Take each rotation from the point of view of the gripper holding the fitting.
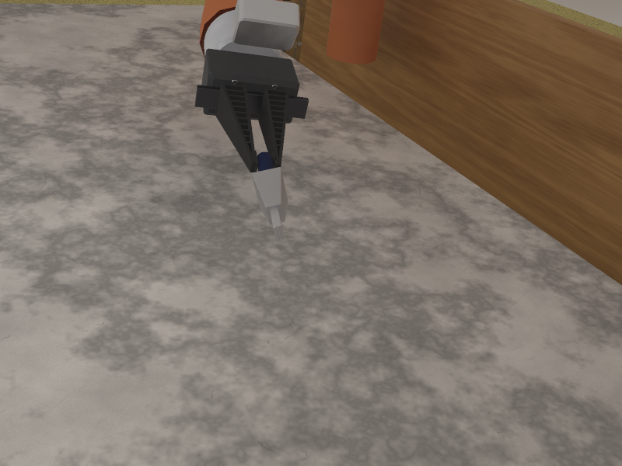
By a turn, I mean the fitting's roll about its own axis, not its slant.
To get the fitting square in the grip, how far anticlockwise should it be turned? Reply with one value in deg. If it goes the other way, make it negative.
21

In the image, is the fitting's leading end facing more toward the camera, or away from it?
Toward
